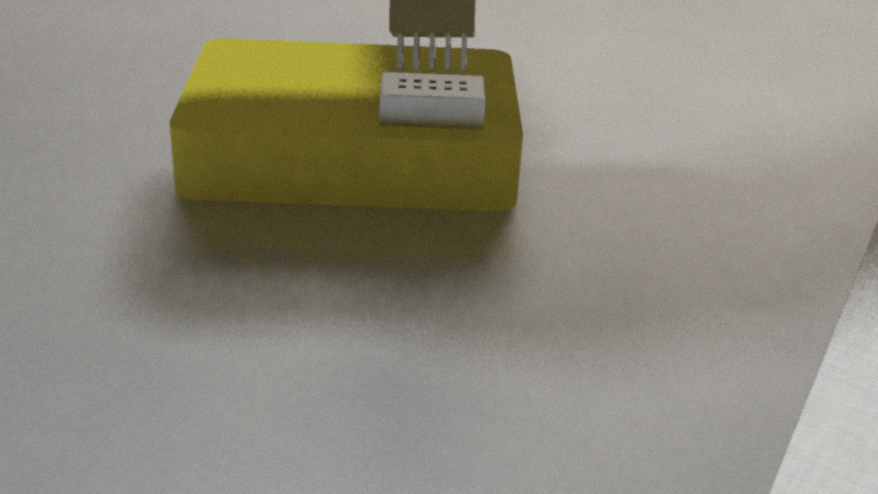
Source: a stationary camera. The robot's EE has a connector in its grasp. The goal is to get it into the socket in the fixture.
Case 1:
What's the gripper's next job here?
Swing the connector's tail end 29 degrees toward the camera, pivoting on its tip. Turn it 4 degrees counterclockwise, as seen from its tail end. Move the connector 0.0088 m away from the camera. Then slide it straight in.
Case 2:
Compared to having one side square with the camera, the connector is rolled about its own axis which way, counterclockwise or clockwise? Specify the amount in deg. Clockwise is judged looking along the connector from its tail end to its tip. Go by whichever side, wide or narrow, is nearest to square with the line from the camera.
clockwise, 4 degrees
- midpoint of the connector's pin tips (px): (432, 70)
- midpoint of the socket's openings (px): (432, 84)
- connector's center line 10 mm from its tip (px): (432, 24)
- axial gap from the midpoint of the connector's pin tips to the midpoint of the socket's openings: 0.0072 m
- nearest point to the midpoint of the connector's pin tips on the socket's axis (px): (434, 55)
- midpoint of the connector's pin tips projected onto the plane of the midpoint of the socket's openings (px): (430, 100)
